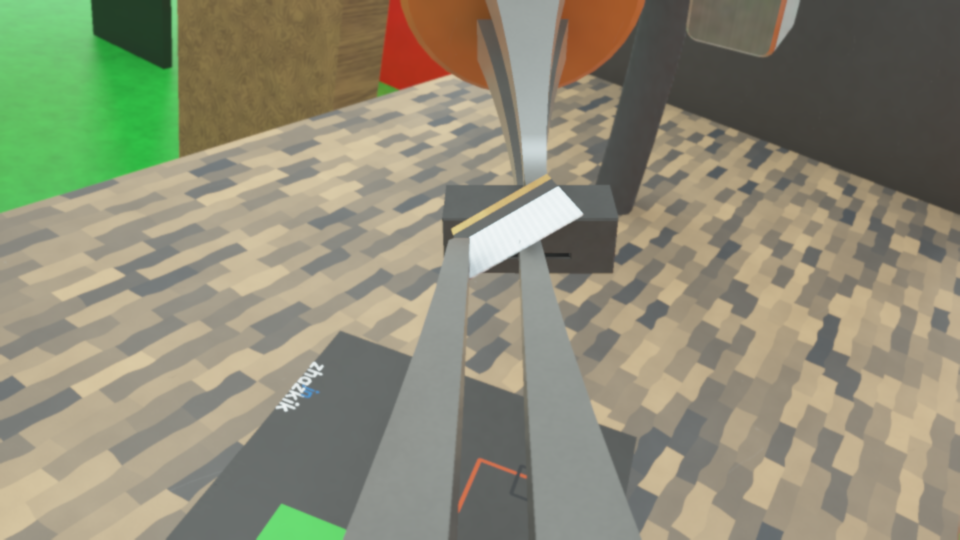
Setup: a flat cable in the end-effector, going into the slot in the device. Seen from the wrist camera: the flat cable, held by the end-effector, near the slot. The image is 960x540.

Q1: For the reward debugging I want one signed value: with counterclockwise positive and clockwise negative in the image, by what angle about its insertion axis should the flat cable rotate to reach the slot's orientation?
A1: -28°
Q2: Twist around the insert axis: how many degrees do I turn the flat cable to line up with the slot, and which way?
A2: 28°, clockwise
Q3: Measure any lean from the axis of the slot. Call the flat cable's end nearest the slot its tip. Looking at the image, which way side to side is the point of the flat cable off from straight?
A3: Left
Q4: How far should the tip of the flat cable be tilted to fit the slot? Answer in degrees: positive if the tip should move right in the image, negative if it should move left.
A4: +9°
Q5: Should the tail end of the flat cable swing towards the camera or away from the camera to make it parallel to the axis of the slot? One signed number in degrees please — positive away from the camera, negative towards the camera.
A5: 12
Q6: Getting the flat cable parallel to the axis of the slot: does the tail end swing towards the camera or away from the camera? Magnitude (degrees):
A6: 12 deg away
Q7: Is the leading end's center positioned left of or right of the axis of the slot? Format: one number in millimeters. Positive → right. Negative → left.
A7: -3.5
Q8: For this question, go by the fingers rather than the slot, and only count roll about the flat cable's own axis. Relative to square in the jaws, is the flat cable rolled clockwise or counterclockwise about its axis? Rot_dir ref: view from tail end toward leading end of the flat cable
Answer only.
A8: counterclockwise
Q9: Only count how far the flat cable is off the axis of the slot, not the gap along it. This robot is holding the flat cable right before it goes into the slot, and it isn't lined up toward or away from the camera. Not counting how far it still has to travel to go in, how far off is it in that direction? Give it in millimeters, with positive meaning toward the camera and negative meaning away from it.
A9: +15.1 mm
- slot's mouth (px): (517, 255)
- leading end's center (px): (499, 202)
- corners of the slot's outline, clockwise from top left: (464, 253), (570, 253), (570, 257), (464, 257)
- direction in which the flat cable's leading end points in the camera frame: [-0.13, -0.35, 0.93]
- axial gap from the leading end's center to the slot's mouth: 3.5 mm
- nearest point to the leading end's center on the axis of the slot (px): (517, 264)
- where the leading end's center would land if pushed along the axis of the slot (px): (499, 194)
